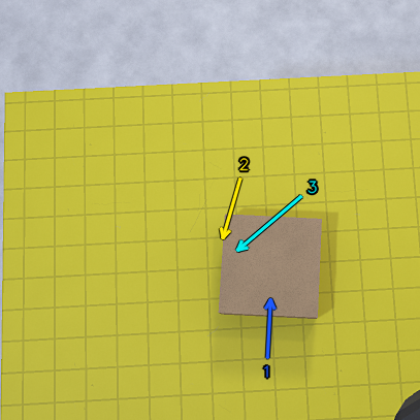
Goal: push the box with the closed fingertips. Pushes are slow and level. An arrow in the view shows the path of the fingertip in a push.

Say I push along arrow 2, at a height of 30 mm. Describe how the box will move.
It slides, and turns counterclockwise by about 20° (seen from above).
